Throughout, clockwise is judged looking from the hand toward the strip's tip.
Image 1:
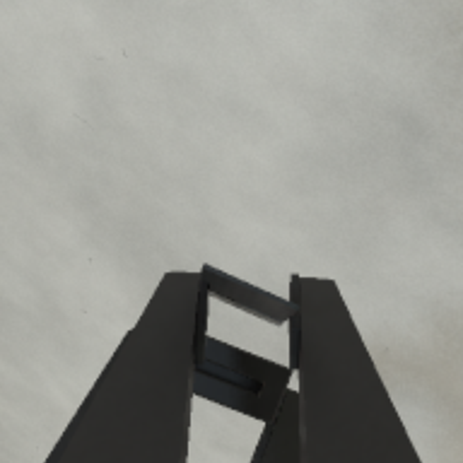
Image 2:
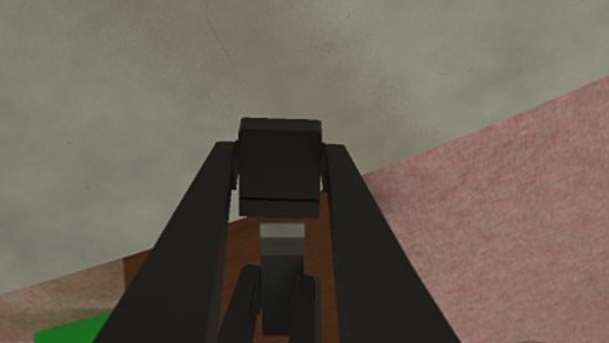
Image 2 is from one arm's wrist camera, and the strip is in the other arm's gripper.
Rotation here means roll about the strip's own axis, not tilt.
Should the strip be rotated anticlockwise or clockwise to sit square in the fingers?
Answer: Anticlockwise
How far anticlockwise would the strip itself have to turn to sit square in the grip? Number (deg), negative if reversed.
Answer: 22
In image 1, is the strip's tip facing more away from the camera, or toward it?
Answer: Away
